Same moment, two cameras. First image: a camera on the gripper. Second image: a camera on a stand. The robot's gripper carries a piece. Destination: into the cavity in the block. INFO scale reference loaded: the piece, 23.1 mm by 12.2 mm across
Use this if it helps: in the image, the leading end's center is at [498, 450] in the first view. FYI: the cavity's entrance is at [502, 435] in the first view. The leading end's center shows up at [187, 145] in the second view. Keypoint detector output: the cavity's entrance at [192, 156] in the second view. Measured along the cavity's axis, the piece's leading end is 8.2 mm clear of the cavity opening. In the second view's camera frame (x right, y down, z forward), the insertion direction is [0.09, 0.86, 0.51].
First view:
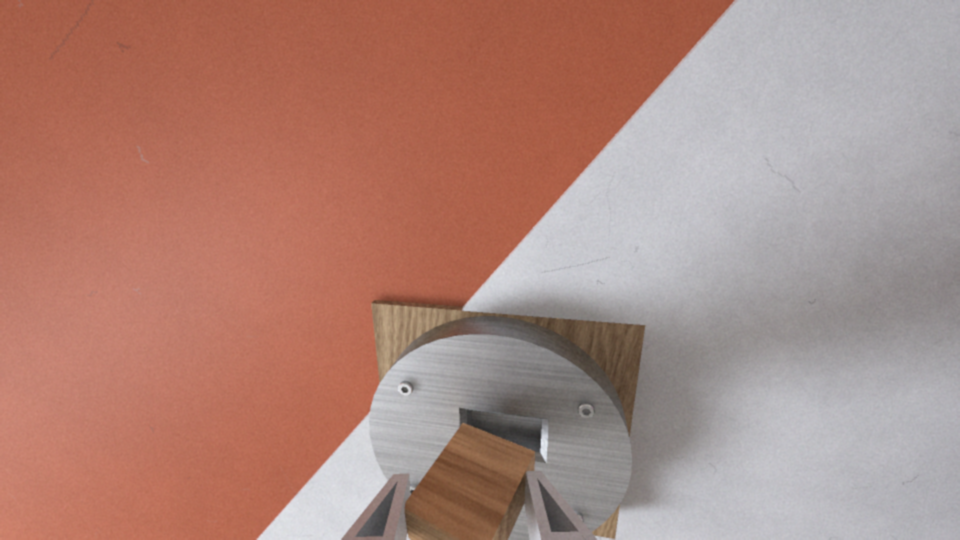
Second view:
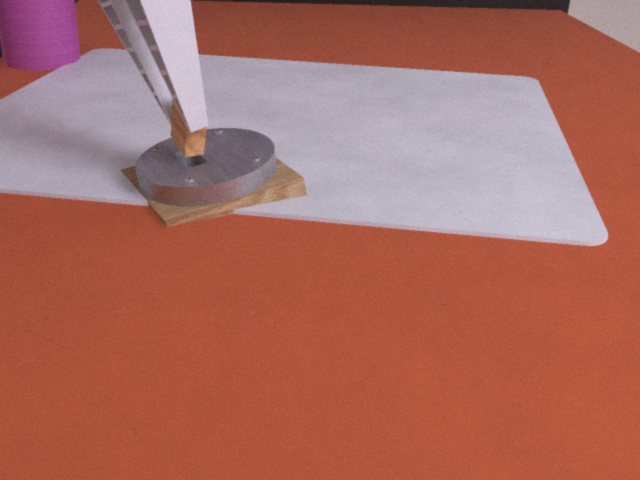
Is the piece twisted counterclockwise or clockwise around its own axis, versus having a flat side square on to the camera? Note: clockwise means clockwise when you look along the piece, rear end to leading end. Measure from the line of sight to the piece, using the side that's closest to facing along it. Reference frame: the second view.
Counterclockwise

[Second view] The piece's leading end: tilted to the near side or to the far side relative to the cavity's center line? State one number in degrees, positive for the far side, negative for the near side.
14

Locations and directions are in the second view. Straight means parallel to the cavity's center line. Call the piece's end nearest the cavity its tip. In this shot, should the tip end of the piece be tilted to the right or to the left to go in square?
It should be tilted to the right.

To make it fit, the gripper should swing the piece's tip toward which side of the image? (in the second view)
Right

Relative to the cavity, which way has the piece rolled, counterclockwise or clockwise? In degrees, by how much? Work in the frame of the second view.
0°

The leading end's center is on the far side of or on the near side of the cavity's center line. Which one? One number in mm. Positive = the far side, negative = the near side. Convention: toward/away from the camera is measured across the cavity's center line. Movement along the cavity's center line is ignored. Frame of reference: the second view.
-1

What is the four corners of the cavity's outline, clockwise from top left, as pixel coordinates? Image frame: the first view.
[465, 413], [541, 423], [540, 457], [466, 446]

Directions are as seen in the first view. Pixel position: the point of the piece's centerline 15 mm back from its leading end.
[473, 493]

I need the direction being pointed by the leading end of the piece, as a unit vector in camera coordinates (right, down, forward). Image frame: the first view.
[0.48, -0.41, 0.78]

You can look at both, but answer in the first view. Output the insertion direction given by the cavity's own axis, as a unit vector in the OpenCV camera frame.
[0.20, -0.32, 0.93]

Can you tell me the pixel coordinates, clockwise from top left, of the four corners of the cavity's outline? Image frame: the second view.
[175, 153], [194, 147], [209, 160], [189, 166]

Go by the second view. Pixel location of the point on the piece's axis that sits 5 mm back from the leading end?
[187, 138]

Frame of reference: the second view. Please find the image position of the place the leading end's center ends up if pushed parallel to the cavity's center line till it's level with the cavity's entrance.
[189, 157]

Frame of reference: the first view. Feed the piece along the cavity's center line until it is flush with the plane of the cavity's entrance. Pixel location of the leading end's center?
[502, 430]

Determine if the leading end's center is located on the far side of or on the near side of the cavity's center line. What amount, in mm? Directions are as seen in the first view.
2 mm to the near side

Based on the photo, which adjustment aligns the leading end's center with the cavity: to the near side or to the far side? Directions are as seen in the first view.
Far side
